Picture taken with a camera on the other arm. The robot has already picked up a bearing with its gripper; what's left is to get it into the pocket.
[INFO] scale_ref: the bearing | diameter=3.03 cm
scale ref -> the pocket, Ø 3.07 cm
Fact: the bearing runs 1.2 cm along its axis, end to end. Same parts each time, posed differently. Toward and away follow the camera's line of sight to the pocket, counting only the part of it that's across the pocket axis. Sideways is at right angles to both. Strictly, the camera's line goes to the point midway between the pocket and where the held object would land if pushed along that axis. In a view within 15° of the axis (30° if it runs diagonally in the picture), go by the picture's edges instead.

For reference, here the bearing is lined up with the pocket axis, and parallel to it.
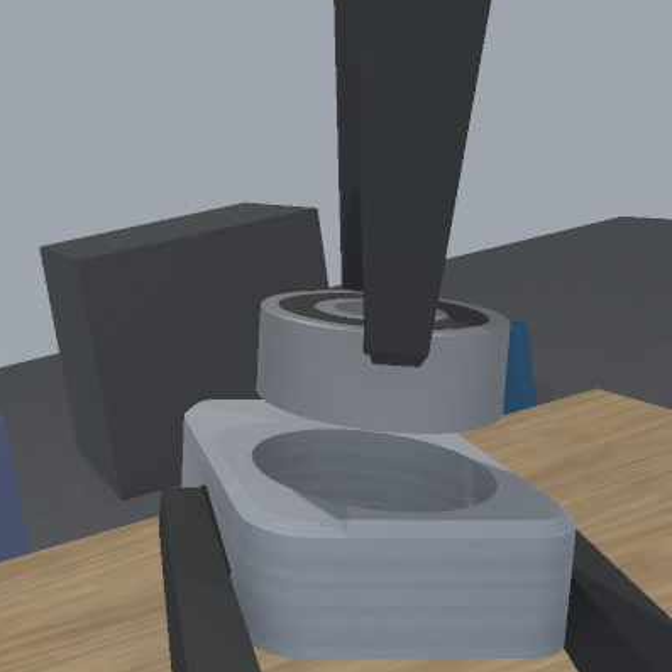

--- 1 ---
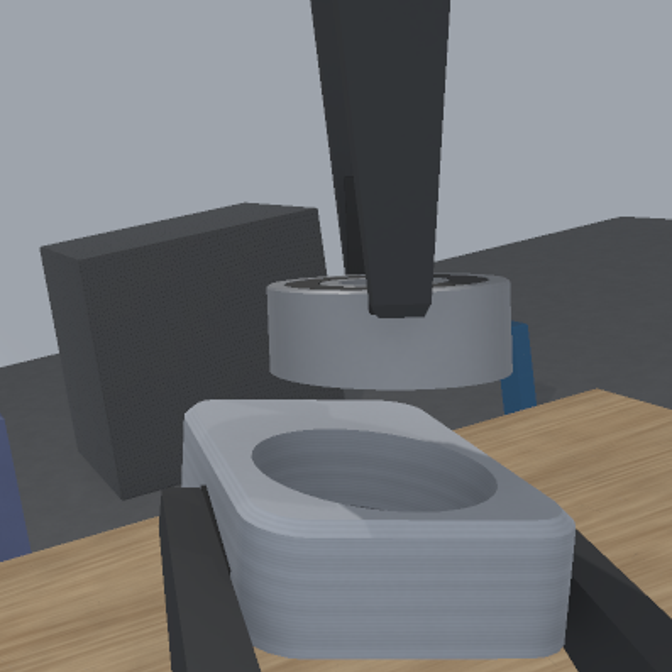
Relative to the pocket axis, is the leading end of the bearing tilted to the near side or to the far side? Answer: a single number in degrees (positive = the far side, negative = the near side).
-4

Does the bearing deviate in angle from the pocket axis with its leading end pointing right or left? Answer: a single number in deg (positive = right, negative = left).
6

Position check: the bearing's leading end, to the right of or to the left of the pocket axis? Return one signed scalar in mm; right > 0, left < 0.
1.2

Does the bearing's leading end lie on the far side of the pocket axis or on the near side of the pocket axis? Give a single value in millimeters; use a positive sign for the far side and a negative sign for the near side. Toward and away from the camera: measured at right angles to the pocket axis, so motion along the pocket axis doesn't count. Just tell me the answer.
3.4
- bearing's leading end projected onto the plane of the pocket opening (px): [380, 458]
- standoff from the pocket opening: 12.5 mm

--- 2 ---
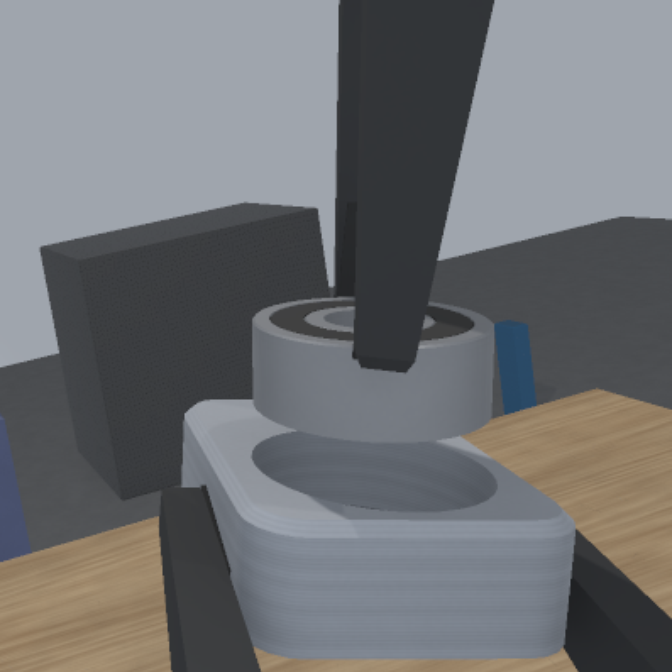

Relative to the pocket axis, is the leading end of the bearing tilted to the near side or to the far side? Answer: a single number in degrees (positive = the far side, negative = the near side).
2

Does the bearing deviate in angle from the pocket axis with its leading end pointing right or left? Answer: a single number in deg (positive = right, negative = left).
3

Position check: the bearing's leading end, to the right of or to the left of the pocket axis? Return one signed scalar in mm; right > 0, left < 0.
-0.8

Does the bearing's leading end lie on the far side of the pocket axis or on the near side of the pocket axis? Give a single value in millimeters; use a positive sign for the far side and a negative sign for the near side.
3.1
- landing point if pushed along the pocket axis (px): [364, 457]
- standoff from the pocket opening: 7.5 mm

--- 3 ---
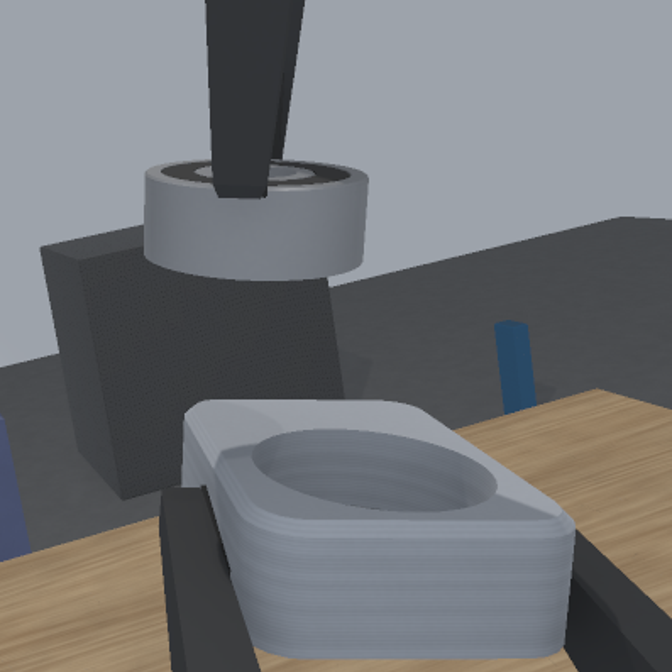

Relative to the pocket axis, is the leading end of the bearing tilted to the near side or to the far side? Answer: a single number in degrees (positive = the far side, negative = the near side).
6

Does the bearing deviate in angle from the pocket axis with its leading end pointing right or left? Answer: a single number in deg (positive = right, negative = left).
0

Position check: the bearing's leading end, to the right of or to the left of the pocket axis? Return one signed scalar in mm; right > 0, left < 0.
-17.2

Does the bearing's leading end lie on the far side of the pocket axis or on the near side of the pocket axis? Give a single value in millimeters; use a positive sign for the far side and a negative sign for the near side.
8.0
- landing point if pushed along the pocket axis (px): [242, 433]
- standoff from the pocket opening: 26.4 mm

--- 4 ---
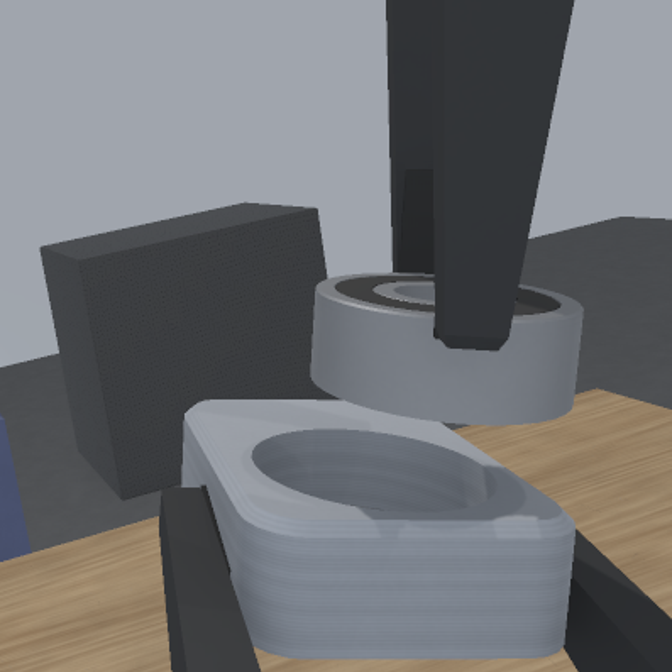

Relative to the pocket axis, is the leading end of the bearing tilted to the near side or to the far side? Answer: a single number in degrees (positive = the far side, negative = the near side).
1

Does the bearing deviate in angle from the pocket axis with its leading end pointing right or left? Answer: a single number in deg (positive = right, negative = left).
0

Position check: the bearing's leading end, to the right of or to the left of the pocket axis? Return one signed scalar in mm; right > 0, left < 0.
7.2

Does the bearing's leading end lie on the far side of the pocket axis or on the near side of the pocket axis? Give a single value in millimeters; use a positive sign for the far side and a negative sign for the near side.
-2.4
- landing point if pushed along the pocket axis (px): [428, 479]
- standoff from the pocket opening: 12.4 mm

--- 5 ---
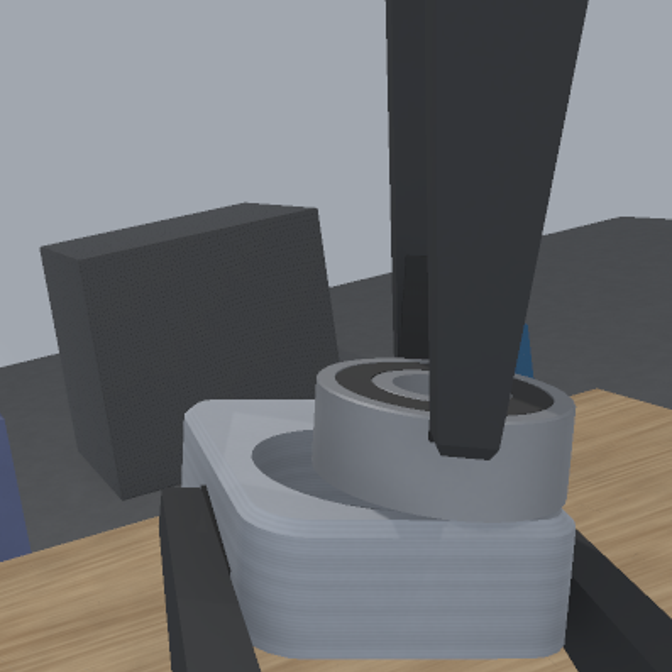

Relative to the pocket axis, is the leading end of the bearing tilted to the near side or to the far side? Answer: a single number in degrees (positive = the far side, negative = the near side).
0

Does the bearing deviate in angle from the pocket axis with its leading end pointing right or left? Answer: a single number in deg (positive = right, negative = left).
0

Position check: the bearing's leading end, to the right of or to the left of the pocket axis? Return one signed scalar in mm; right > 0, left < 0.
7.8

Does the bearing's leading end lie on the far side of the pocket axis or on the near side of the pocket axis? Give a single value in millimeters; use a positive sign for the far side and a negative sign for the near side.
-0.3
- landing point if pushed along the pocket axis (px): [433, 475]
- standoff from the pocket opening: 0.1 mm

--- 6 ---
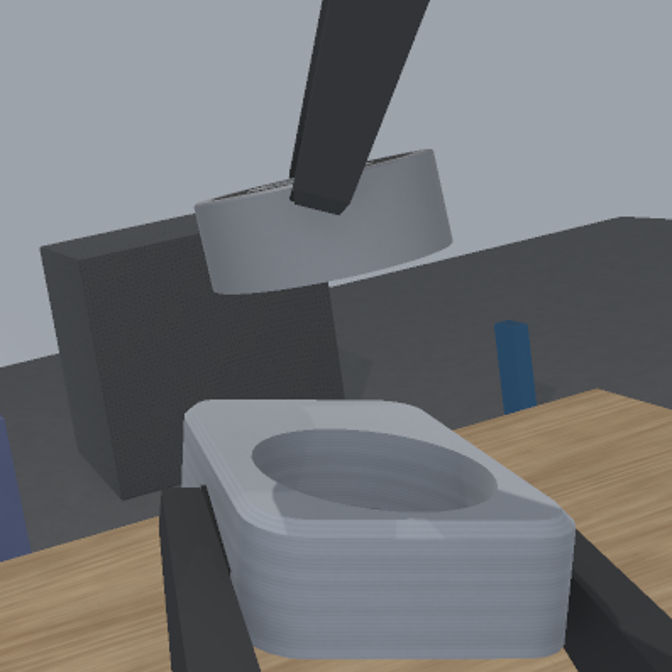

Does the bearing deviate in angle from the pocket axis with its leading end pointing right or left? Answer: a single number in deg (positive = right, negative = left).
15

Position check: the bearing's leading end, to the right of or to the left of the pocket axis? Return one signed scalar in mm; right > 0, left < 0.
-6.7
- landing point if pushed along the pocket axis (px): [317, 461]
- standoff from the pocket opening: 26.4 mm

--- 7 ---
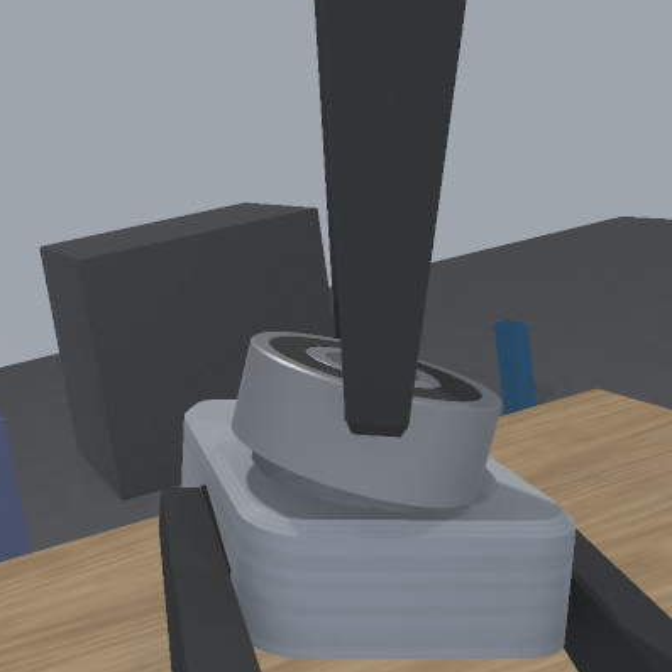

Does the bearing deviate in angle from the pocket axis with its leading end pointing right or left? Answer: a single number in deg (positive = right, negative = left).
-10

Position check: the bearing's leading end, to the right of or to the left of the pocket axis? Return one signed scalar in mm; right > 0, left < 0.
-2.5

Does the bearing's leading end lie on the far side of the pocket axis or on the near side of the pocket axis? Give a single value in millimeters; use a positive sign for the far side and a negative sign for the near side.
-6.1
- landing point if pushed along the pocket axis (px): [348, 478]
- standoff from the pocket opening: 3.2 mm
